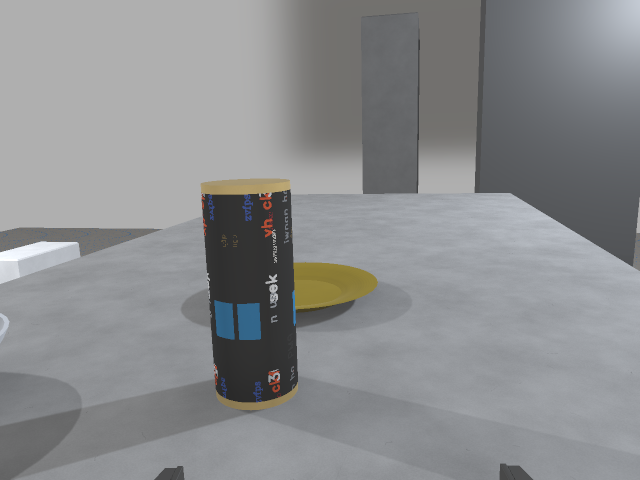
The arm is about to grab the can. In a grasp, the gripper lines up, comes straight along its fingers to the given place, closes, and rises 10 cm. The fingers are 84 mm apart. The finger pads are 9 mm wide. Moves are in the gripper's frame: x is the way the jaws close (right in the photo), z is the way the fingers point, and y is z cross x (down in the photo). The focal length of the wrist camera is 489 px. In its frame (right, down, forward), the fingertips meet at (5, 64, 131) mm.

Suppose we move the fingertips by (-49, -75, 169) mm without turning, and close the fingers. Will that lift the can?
No
